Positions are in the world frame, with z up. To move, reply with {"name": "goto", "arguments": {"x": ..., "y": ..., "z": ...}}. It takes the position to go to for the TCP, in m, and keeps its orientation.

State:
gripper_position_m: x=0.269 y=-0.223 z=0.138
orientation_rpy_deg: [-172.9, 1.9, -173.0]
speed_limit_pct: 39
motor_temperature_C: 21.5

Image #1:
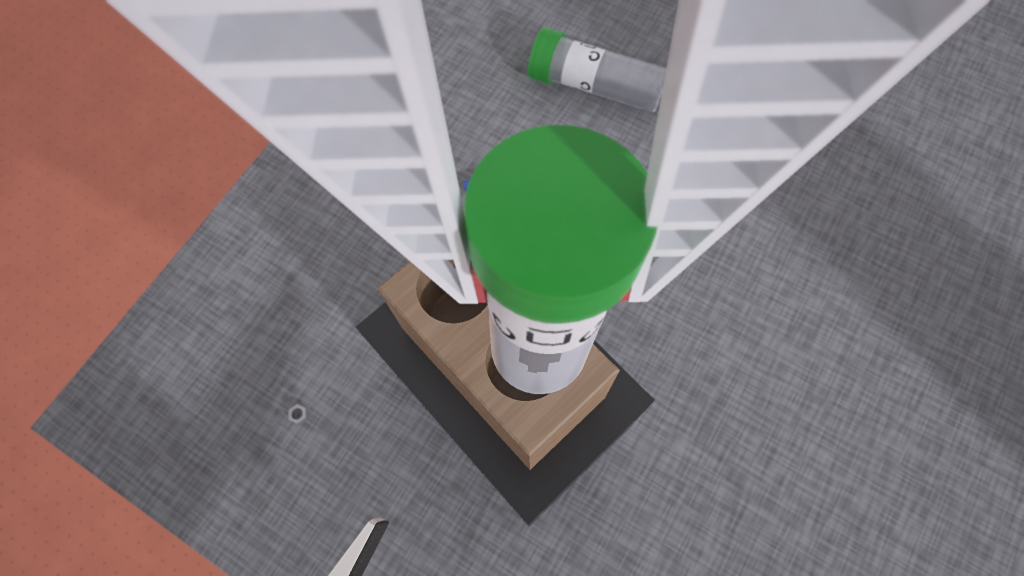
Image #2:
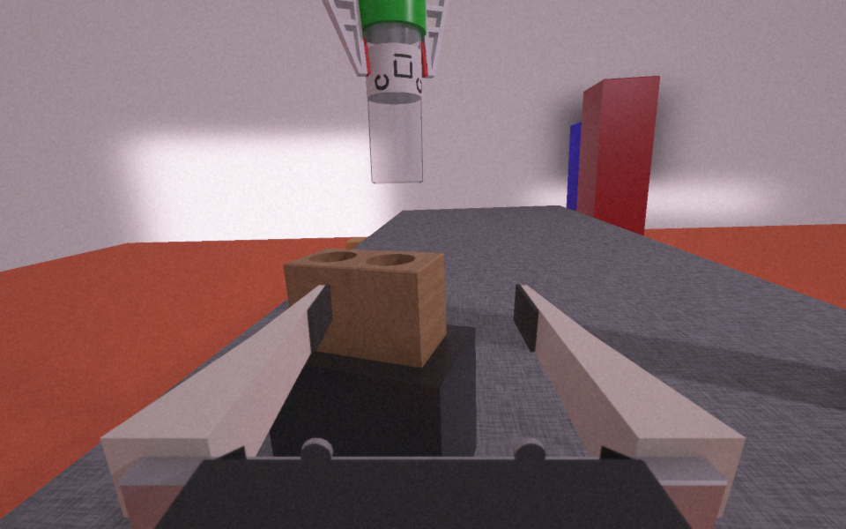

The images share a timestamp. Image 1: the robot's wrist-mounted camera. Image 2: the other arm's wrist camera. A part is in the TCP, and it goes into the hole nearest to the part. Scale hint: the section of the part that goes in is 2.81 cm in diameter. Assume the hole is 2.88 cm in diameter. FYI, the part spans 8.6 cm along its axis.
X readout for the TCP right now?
0.269
